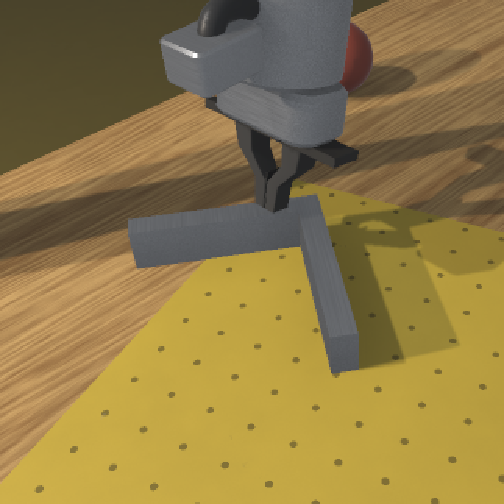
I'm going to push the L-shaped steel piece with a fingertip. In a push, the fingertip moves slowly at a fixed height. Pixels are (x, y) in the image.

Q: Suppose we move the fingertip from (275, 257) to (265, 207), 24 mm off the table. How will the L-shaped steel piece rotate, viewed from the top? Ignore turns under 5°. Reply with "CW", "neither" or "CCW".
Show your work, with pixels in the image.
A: In the image, it goes mostly up.
The center of mass is at (272, 255). Projected to the push's height, it's at (271, 244).
The push's line passes through the center of mass.
Pushing up, through the center of mass, slides it with almost no turn.
Answer: neither
